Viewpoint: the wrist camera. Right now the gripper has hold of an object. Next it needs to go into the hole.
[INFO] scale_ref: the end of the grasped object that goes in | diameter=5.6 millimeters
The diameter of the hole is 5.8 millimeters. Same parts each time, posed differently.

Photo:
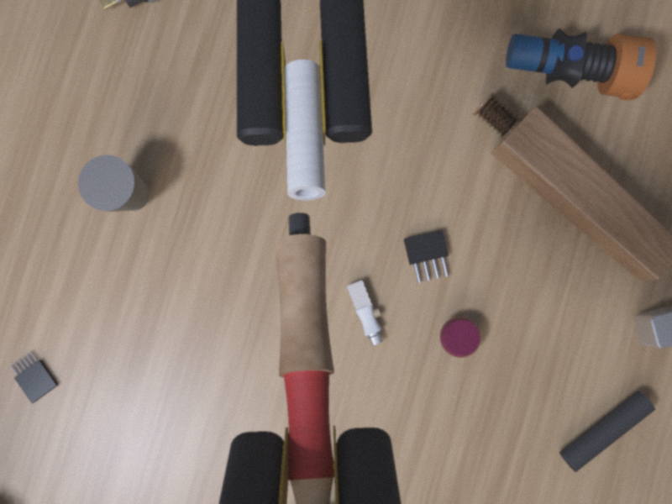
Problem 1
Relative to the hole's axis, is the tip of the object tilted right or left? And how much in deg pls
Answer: 1° left
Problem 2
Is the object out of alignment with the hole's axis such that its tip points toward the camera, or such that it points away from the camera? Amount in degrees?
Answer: 3° away
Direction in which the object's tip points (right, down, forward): [-0.06, -0.94, 0.33]

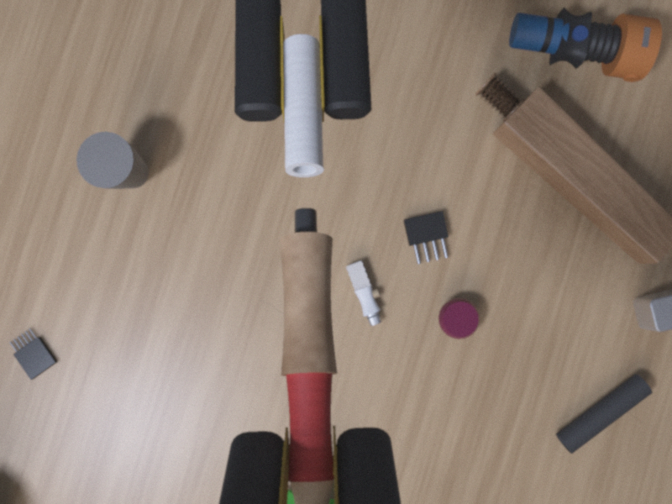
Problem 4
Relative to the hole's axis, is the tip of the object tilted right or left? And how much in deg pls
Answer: 0°
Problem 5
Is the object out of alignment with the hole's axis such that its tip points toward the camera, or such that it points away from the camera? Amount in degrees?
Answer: 0°
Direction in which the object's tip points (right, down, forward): [-0.03, -0.96, 0.26]

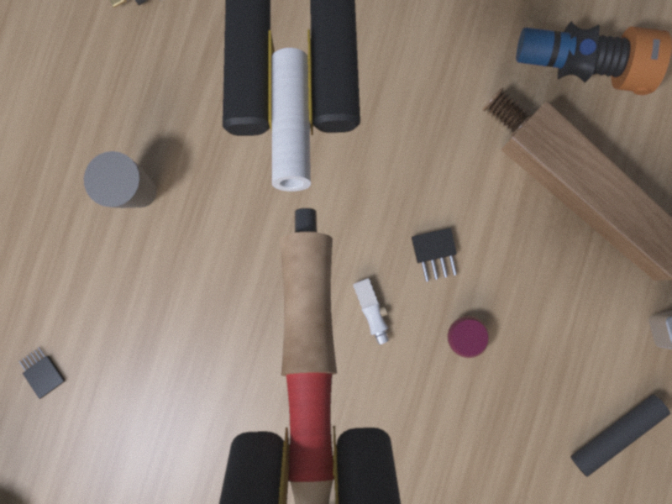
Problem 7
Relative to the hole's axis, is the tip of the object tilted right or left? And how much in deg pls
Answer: 0°
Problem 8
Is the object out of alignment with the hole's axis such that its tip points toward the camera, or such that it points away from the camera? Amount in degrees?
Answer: 2° toward
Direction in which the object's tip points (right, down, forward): [-0.03, -0.96, 0.26]

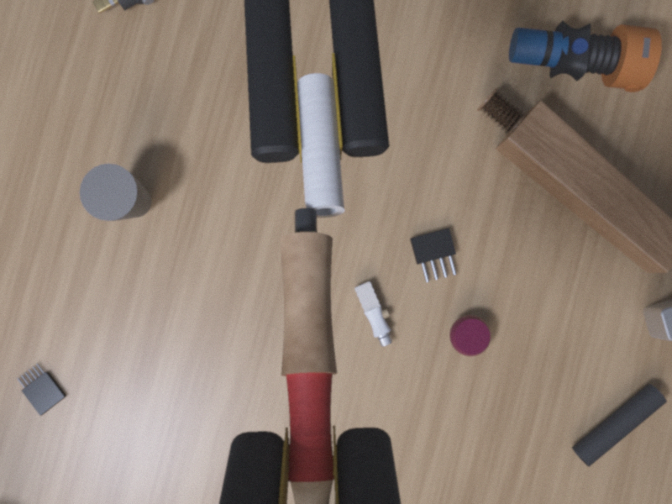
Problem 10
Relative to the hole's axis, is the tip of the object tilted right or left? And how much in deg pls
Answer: 2° right
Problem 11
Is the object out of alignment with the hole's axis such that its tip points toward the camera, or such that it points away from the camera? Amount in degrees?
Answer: 0°
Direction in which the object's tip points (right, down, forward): [-0.03, -0.96, 0.26]
